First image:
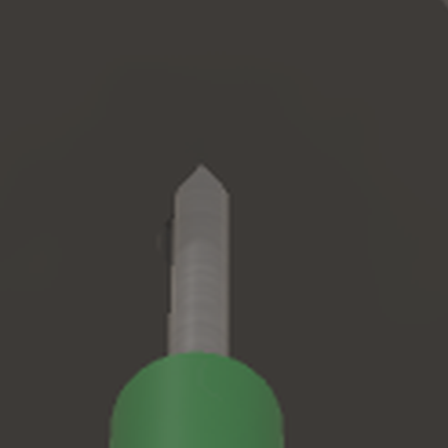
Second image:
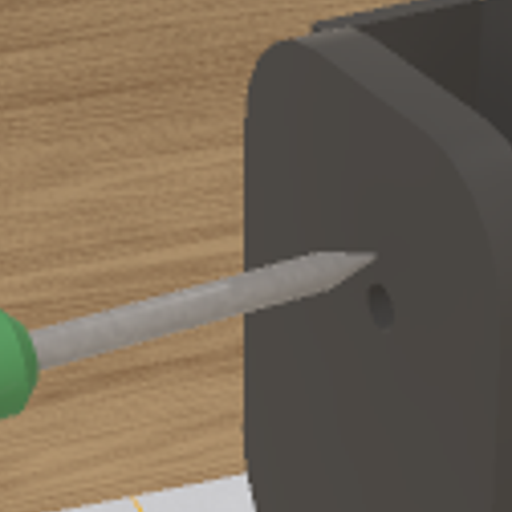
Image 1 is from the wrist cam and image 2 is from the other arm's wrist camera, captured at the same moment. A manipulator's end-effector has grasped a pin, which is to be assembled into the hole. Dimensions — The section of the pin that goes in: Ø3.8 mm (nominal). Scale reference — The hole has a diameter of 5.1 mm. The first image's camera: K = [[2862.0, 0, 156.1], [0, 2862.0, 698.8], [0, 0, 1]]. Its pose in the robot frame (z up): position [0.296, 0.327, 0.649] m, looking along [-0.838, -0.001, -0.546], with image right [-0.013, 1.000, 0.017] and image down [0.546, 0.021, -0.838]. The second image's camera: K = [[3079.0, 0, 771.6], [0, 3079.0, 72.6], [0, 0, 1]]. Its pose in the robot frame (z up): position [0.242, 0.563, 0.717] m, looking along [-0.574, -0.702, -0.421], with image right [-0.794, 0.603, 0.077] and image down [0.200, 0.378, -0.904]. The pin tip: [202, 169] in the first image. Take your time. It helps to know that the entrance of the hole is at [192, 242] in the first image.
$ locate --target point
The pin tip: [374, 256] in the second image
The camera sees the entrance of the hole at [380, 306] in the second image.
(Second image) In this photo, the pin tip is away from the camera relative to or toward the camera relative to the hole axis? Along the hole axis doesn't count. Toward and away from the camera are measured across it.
Toward
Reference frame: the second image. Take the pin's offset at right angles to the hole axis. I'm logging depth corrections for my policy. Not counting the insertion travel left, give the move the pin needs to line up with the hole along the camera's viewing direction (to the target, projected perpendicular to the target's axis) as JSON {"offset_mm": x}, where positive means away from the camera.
{"offset_mm": 3.9}
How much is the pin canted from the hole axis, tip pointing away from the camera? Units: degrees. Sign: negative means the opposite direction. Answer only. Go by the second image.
-1
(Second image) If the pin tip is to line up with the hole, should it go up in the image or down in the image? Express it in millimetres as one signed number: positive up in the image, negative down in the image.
-5.0
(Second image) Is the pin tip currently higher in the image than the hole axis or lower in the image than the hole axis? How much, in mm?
Higher, 5.0 mm
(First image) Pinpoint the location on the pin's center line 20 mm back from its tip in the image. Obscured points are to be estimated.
[199, 289]
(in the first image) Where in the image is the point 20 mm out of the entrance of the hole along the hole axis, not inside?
[192, 362]
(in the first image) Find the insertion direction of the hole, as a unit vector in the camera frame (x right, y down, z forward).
[0.01, -0.55, 0.84]
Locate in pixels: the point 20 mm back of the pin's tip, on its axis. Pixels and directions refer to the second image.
[193, 307]
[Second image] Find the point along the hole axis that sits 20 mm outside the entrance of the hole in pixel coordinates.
[202, 356]
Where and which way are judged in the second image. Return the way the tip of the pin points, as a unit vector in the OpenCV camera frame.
[0.80, -0.21, 0.56]
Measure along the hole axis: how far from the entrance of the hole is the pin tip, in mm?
1.2 mm
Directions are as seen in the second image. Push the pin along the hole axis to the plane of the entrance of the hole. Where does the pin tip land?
[384, 253]
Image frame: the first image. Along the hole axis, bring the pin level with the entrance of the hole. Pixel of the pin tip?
[202, 162]
